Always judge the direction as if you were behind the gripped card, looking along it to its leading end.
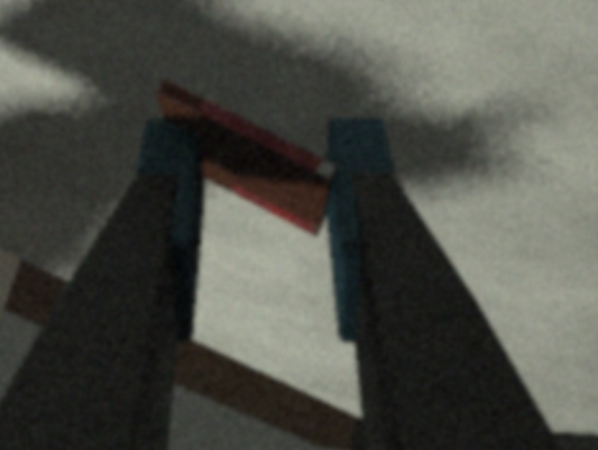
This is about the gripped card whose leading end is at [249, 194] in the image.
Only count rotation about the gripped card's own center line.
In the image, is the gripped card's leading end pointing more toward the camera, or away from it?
away

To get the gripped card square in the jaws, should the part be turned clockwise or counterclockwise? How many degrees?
counterclockwise, 28 degrees

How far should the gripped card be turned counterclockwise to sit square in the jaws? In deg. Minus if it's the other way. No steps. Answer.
28
